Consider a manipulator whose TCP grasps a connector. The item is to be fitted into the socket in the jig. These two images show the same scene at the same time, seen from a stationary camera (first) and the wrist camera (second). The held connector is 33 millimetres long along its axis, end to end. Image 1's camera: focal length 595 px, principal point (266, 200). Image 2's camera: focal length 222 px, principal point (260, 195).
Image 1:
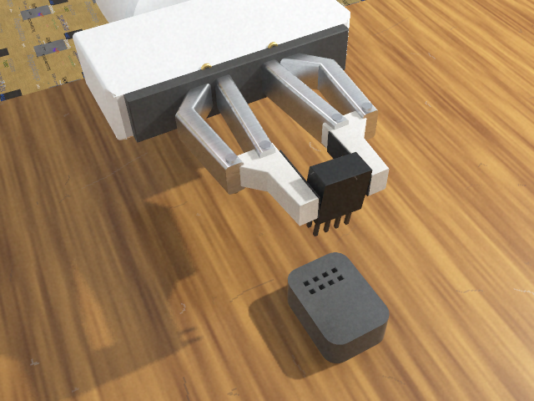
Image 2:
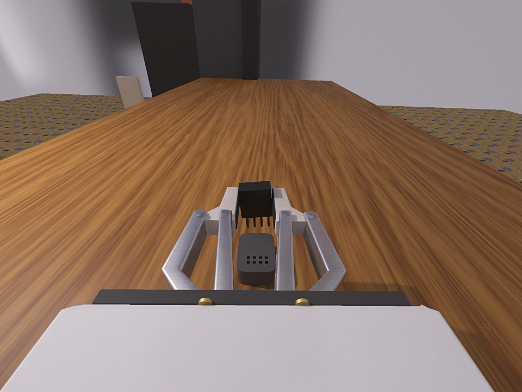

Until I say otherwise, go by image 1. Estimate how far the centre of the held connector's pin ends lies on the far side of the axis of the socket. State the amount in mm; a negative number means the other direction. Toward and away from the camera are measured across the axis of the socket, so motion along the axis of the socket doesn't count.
0.4

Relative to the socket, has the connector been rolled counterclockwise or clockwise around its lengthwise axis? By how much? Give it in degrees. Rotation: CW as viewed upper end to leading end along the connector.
0 deg

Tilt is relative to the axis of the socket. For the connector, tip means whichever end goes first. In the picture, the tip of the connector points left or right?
left

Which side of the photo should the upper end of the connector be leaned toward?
The left.
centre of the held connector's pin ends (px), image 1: (327, 224)
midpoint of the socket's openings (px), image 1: (323, 280)
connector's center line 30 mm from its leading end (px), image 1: (340, 172)
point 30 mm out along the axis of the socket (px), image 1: (326, 239)
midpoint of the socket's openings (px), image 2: (257, 259)
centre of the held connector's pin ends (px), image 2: (258, 224)
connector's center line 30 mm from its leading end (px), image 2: (254, 188)
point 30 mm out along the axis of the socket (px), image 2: (258, 233)
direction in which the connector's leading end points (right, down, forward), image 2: [0.07, 0.85, 0.52]
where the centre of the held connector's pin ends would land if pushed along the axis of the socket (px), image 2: (257, 260)
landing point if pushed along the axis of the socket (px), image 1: (322, 279)

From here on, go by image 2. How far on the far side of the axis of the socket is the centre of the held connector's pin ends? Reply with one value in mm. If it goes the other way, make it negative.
-0.4
